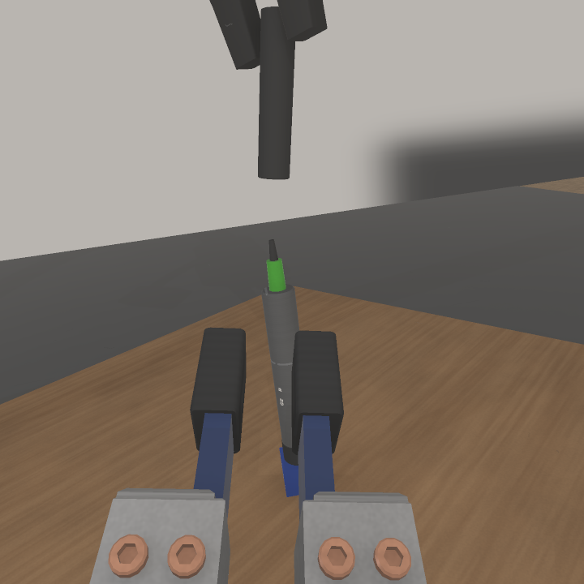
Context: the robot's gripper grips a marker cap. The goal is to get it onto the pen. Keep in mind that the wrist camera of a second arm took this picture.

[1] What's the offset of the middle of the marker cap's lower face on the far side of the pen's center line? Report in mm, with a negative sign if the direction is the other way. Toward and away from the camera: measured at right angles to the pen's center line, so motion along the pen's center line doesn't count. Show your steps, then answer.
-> Leading end at (273, 177), pen at (271, 240)
Gap along the axis ≈ 21.5 mm
Pushed straight on, it lands at (280, 238)
Its miss has a component of 0.5 px farther from the camera
Scale that way ≈ 0.58 px/mm
Offset = 0.5 / 0.58 = 0.9 mm
So: 0.9
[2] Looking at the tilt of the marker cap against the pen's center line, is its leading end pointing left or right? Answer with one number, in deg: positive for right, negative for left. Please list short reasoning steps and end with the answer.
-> Leading end at (273, 177)
50 mm back along its center line: (278, 13)
If it were straight, that would be at (253, 14)
The difference has a component of 24.8 px right
At about 3.21 px/mm, that's 24.8 / 3.21 = 7.7 mm
Its top leans asin(7.7 / 50) = 9° that way, so its leading end points left
So: -9
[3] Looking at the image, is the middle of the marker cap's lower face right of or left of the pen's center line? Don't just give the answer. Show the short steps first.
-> Leading end at (273, 177), pen at (271, 240)
Gap along the axis ≈ 21.5 mm
Pushed straight on, it lands at (280, 238)
Its miss has a component of 9.6 px right
Scale that way ≈ 2.76 px/mm
Offset = 9.6 / 2.76 = 3.5 mm
So: right
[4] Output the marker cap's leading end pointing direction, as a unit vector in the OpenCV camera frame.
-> [-0.05, 0.94, 0.34]
